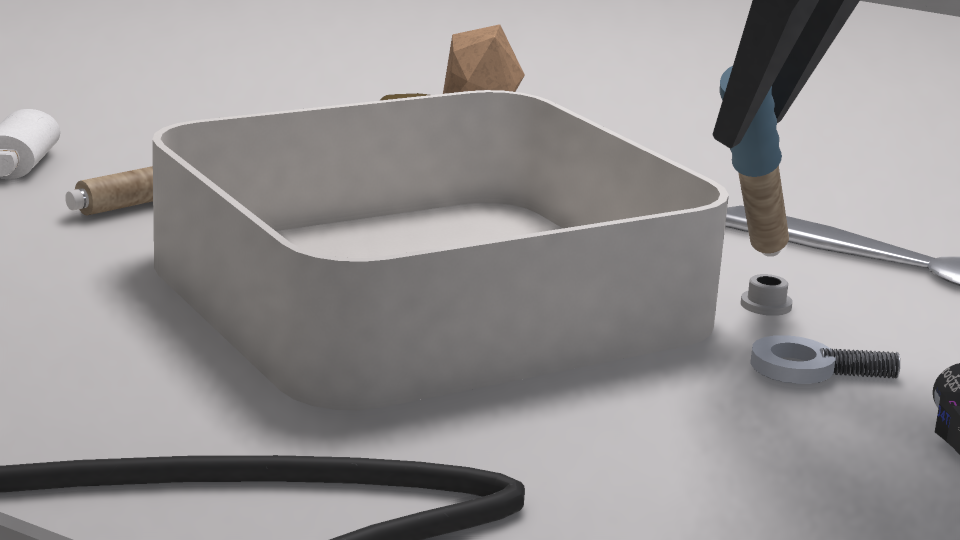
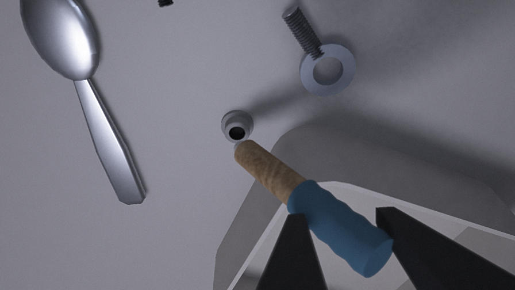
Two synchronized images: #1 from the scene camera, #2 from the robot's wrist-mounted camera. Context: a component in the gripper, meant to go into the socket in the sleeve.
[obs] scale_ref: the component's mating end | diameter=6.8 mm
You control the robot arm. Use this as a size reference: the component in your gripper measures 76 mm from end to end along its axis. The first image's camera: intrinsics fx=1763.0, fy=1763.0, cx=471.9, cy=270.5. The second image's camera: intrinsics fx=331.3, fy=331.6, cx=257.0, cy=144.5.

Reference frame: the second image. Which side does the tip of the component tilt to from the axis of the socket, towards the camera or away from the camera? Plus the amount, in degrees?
Away, 7°
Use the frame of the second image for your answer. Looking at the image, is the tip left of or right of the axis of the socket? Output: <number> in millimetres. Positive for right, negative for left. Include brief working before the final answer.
Tip at [239, 147], socket at [237, 133]
Gap along the axis ≈ 11.3 mm
Pushed straight in, it lands at [240, 133]
Its miss has a component of 3.0 px right
Scale that way ≈ 2.08 px/mm
Offset = 3.0 / 2.08 = 1.4 mm
Answer: +1.4
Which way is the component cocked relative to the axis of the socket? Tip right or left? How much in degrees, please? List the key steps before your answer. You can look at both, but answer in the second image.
Tip at [239, 147]
50 mm back along its center line: [316, 208]
If it were straight, that would be at [237, 235]
The difference has a component of 79.3 px right
At about 2.94 px/mm, that's 79.3 / 2.94 = 27.0 mm
Its rear end leans asin(27.0 / 50) = 33° that way, so its tip points left
Answer: Left, 33°
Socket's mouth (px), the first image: [769, 280]
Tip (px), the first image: [771, 248]
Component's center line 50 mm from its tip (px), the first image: [754, 142]
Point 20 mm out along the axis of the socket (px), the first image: [776, 221]
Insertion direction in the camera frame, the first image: [-0.05, 0.93, 0.36]
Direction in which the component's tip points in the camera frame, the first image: [0.23, 0.62, 0.75]
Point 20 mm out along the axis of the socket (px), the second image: [236, 159]
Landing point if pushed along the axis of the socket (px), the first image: [767, 281]
